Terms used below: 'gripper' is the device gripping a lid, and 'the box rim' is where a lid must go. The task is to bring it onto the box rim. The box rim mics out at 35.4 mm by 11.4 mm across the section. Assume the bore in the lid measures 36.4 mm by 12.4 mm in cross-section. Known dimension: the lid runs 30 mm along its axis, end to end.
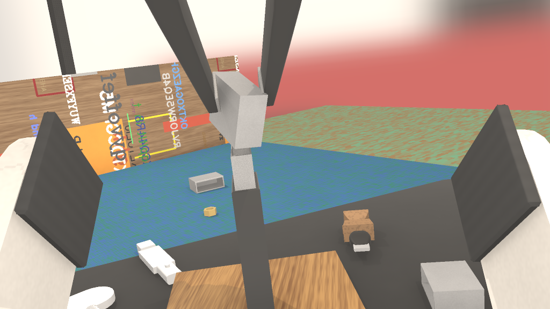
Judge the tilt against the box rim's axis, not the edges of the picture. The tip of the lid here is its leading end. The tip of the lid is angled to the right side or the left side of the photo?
It is angled to the left side.
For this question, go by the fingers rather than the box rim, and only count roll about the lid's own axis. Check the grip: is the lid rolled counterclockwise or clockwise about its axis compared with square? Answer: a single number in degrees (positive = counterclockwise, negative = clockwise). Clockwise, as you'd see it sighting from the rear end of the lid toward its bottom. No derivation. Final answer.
21
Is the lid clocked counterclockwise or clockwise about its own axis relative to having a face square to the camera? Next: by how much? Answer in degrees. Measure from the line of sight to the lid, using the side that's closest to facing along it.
25 degrees counterclockwise
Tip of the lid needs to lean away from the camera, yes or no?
No
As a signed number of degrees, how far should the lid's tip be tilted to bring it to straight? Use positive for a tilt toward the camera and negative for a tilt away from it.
+15°
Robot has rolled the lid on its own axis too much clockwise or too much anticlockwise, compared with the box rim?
anticlockwise
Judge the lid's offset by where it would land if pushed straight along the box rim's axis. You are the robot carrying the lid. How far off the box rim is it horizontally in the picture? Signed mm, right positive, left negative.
-2.7 mm
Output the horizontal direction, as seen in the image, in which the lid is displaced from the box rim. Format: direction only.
left
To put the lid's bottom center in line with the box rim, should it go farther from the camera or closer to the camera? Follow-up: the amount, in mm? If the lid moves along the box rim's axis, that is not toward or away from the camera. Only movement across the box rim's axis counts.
Hard to tell from this view: somewhere between 6.0 mm closer and 7.0 mm farther. A closer look or another angle would help.
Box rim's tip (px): (240, 149)
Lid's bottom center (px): (233, 133)
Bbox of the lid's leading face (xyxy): [209, 119, 261, 149]
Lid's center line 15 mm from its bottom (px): (236, 108)
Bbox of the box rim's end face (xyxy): [230, 142, 251, 156]
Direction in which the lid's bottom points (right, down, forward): [-0.13, 0.89, 0.43]
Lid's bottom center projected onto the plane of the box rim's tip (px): (236, 149)
